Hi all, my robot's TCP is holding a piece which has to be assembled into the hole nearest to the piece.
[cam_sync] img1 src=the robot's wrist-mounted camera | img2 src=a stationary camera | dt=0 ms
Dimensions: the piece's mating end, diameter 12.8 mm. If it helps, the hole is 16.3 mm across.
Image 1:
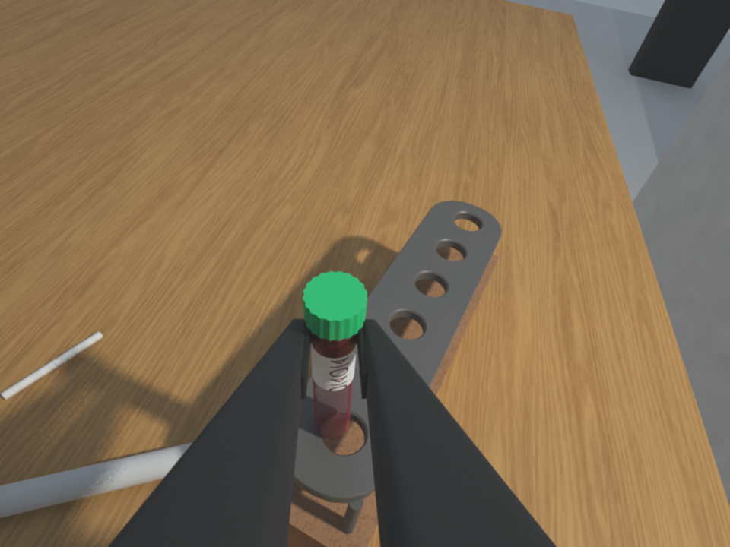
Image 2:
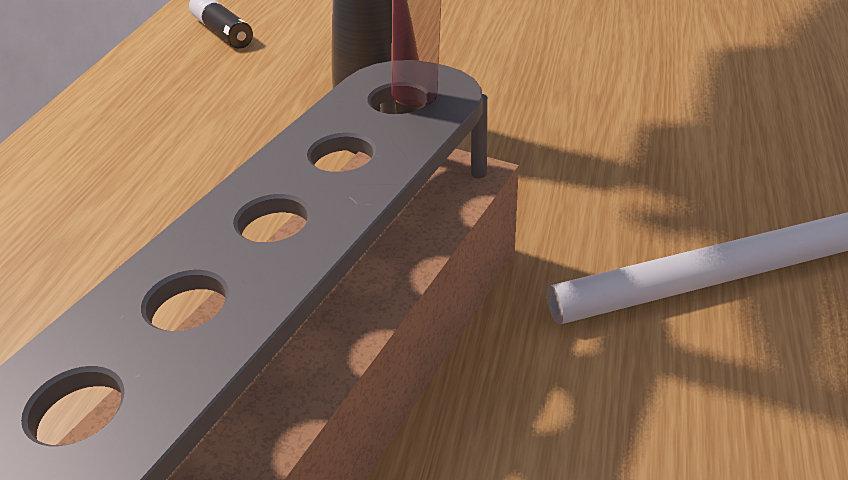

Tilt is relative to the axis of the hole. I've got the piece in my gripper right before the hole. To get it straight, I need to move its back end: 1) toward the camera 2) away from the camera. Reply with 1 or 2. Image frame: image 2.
1

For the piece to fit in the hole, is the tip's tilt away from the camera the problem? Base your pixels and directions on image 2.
No

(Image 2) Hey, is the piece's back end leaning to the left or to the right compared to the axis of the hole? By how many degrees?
4° right

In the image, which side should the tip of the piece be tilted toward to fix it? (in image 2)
Right

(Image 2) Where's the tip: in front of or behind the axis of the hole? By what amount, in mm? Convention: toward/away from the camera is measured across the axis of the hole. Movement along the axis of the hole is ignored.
2.9 mm in front

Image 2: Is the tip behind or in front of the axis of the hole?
in front
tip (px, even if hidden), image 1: [331, 422]
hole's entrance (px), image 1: [343, 432]
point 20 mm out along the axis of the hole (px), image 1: [350, 404]
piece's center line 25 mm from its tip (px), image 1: [332, 389]
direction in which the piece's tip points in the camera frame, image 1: [-0.06, 0.67, 0.74]
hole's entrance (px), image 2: [398, 97]
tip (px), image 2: [414, 97]
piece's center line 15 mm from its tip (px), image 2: [415, 46]
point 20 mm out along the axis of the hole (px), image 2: [393, 31]
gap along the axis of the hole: 1.5 mm
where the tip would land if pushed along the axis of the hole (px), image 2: [414, 101]
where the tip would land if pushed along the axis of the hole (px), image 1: [331, 424]

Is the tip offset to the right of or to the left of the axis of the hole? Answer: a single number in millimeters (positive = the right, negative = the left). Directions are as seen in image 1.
-5.0

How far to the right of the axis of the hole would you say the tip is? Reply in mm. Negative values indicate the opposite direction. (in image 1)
-5.0

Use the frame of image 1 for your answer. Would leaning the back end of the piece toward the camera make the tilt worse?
Yes

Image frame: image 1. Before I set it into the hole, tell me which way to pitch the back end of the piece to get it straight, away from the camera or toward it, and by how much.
Away from the camera by 3°
